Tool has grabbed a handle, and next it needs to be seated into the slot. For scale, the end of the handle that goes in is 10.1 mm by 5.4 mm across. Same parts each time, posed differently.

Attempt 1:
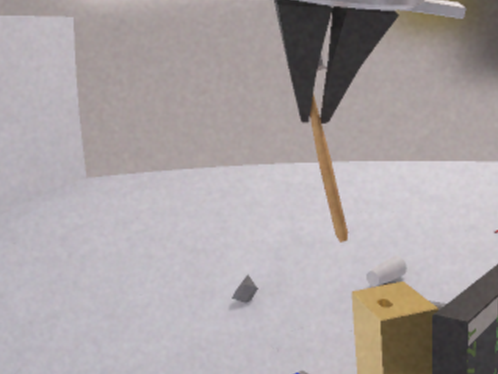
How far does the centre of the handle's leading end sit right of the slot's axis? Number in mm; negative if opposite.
-20
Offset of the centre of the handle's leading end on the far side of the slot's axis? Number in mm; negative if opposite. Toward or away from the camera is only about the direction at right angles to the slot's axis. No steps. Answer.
12
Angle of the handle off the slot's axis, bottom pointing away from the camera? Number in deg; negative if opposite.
-12.9
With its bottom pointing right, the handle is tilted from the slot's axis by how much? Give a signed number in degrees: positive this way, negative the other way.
11.1
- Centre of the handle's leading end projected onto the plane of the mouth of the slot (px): [347, 296]

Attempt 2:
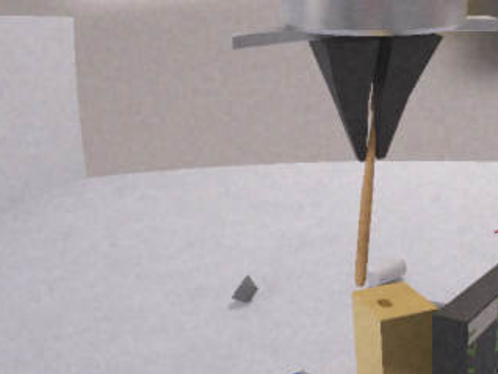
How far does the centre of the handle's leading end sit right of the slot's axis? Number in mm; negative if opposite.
-12
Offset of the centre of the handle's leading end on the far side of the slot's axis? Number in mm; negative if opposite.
-5
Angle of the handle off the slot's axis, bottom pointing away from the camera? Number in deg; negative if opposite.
-17.2
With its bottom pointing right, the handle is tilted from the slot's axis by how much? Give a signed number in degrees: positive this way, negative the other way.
-6.6
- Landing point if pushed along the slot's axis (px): [361, 308]

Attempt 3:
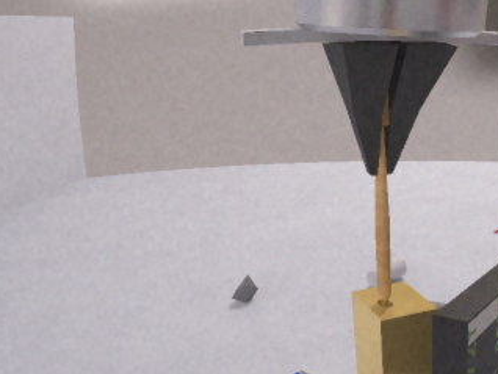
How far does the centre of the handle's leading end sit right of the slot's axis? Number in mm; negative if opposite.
0
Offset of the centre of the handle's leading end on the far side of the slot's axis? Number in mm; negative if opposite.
0
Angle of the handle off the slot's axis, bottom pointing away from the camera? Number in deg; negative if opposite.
0.0
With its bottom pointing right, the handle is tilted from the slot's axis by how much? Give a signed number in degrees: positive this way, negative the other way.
0.0
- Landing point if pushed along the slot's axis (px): [384, 303]

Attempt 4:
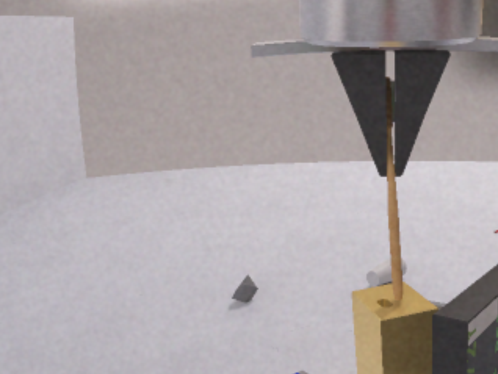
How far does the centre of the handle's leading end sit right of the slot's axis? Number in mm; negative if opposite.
7
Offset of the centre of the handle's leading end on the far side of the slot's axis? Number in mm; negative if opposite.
2
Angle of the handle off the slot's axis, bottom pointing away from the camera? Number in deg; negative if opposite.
-11.6
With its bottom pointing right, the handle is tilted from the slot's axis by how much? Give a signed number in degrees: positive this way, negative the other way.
2.1
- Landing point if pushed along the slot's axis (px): [398, 301]

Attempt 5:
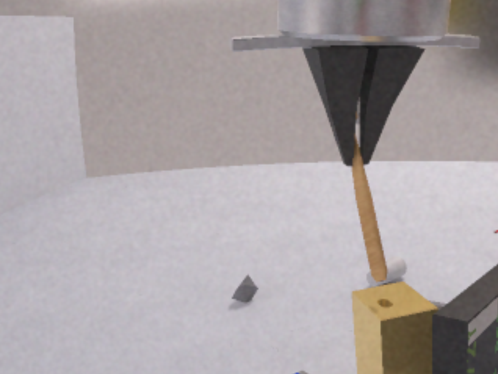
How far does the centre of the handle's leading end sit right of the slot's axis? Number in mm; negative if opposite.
-2
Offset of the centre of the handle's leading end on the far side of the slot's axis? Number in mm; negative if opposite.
1
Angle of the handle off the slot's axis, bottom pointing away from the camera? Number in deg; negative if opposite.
-28.2
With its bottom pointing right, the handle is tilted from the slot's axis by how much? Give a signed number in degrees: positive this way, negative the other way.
10.0
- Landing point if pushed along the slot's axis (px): [381, 302]

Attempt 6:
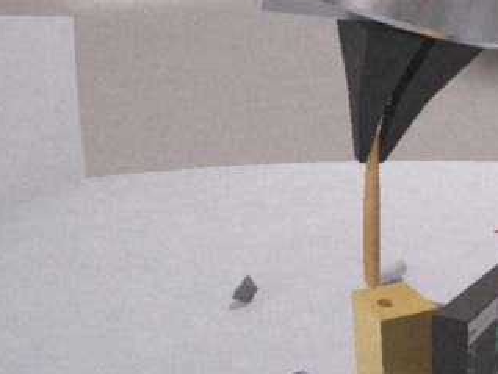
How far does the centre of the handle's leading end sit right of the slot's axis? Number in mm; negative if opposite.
-6
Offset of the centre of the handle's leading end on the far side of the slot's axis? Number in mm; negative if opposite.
-6
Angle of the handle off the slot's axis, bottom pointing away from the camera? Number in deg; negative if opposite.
7.1
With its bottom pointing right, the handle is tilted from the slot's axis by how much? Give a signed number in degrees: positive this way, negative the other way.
-2.1
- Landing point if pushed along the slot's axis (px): [372, 308]

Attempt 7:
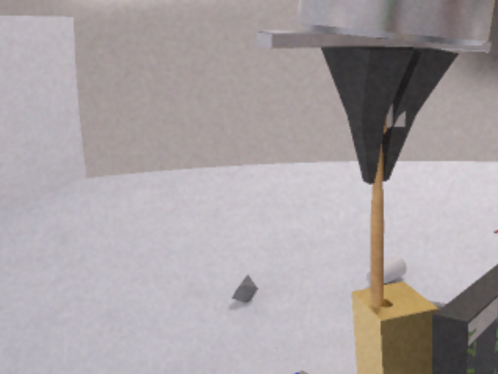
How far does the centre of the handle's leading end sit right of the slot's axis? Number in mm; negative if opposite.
-4
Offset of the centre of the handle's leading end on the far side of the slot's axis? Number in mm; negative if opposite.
-3
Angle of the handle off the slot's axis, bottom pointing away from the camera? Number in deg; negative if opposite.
1.0
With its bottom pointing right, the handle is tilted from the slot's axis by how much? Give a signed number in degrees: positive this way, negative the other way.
-2.2
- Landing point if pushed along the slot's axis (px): [376, 305]

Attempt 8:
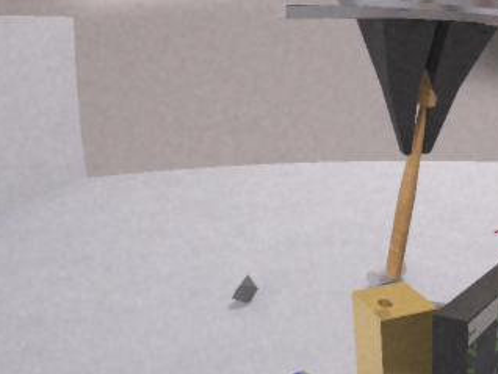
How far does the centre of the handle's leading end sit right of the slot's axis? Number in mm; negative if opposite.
4
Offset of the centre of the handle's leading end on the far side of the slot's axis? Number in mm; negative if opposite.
2
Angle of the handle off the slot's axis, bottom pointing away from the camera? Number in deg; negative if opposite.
1.6
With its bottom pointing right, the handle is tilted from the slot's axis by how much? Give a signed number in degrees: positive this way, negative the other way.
-10.5
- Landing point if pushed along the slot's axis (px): [393, 301]
